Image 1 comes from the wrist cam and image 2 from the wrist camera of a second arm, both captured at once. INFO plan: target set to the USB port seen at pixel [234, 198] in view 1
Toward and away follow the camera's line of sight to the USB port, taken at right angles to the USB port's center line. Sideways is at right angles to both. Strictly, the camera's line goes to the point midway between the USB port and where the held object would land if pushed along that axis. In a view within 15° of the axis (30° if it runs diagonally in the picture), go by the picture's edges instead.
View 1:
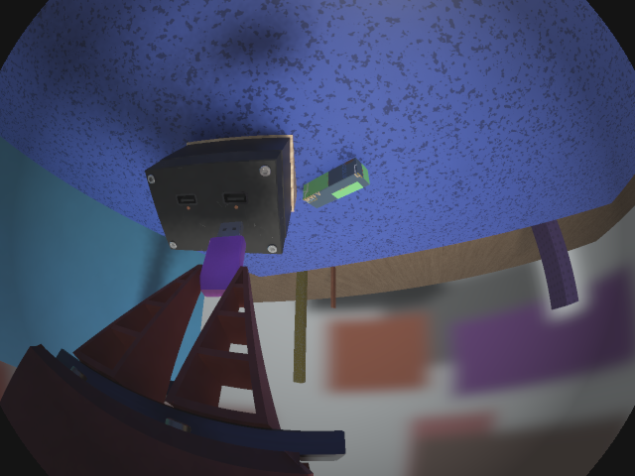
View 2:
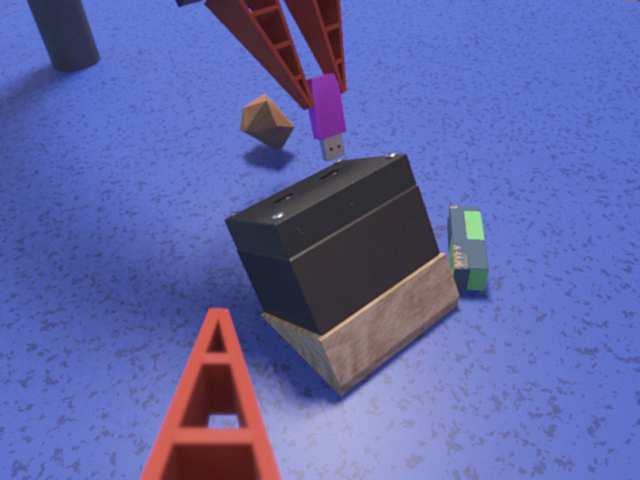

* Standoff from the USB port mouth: 9.0 mm
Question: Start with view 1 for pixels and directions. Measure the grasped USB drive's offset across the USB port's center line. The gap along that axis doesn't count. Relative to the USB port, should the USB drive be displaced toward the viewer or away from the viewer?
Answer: Toward the viewer
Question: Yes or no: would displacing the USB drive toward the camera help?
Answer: Yes
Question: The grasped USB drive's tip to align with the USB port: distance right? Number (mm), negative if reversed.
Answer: -6.5
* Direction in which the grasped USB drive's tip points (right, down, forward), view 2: [0.18, 0.91, 0.38]
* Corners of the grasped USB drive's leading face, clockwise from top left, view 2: x=322, y=161, x=340, y=154, x=345, y=155, x=328, y=161
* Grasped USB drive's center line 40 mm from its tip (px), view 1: x=218, y=289
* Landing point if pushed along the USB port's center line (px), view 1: x=237, y=216
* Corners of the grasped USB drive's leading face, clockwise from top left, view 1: x=220, y=222, x=242, y=220, x=243, y=227, x=223, y=228
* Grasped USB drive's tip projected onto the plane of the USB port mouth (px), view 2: x=340, y=173
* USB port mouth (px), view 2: x=329, y=174
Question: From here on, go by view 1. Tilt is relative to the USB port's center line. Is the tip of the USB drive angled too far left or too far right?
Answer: Too far left
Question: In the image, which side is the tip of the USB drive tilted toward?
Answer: Left
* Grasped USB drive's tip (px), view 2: x=334, y=158
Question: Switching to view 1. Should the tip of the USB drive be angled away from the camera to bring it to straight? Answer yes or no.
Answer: yes
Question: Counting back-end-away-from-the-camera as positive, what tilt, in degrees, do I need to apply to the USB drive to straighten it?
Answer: -3.7 degrees
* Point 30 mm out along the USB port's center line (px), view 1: x=214, y=229
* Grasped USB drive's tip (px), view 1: x=232, y=225
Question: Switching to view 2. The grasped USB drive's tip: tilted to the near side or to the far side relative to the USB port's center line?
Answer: Far side
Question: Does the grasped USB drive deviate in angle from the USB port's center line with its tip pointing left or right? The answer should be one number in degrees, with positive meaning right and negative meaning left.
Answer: -9.9
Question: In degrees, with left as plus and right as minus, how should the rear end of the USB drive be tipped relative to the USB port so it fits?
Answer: +9.9°
